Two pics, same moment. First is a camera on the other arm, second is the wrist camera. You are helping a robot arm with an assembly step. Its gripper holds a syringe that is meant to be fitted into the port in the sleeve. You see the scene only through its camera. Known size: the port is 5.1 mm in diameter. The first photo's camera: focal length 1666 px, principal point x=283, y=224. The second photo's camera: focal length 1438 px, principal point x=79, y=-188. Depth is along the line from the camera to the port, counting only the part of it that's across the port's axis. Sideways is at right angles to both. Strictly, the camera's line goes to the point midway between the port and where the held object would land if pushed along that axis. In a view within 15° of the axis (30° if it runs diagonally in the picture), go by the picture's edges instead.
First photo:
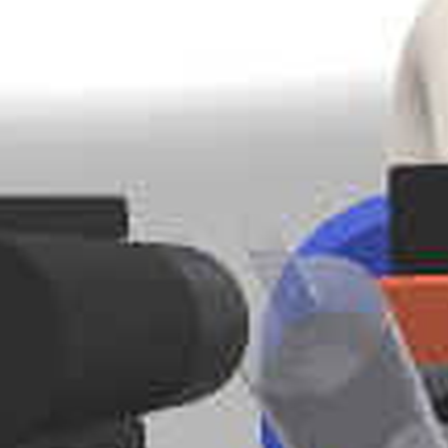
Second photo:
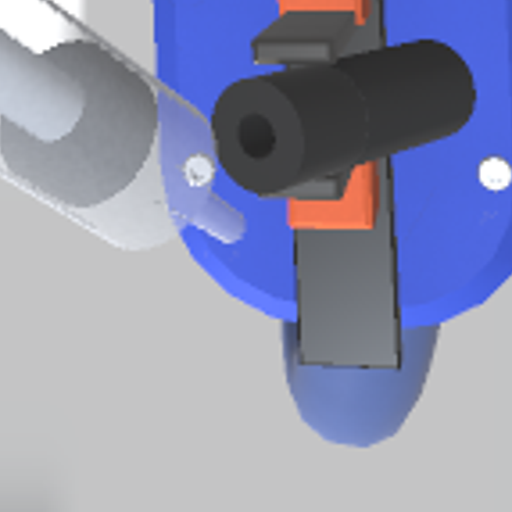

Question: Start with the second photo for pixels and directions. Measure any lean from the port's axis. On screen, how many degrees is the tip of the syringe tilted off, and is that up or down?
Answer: 30°, down
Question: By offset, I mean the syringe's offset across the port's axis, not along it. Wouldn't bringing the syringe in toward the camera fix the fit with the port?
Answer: No
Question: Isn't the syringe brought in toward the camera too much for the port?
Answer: Yes
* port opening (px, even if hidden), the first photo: x=171, y=324
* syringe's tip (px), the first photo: x=262, y=235
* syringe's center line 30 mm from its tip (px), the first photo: x=346, y=402
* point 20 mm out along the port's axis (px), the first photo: x=240, y=319
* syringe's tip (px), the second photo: x=231, y=227
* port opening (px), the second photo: x=256, y=136
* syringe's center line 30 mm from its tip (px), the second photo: x=53, y=106
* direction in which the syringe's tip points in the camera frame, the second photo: [0.59, 0.53, 0.60]
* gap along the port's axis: 1.13 cm
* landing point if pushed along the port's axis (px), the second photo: x=296, y=205
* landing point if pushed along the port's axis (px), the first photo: x=224, y=231
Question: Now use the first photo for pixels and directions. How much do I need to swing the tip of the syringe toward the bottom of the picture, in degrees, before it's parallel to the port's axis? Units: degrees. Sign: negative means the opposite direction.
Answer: 32
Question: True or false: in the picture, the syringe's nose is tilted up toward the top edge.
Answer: True
